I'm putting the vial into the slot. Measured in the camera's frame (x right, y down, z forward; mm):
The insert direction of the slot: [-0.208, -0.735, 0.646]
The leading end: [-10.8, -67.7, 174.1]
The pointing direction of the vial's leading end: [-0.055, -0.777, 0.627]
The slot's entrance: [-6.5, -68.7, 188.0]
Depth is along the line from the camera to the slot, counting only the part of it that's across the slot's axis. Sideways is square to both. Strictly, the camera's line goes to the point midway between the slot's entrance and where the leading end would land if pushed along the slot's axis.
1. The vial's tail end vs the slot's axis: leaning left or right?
Left
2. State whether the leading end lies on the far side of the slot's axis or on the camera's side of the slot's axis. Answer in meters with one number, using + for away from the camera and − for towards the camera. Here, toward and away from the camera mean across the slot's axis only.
-0.0111
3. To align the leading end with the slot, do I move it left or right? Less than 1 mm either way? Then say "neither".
Right
